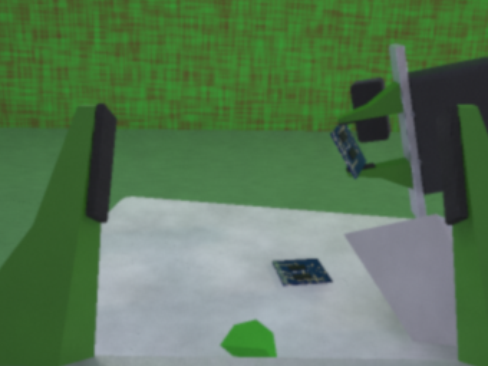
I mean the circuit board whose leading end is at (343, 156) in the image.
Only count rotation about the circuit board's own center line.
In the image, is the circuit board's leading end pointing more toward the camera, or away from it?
Toward
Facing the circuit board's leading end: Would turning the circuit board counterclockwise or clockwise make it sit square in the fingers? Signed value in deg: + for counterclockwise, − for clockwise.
-19
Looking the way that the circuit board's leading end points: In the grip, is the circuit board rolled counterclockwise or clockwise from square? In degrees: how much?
Clockwise, 19°
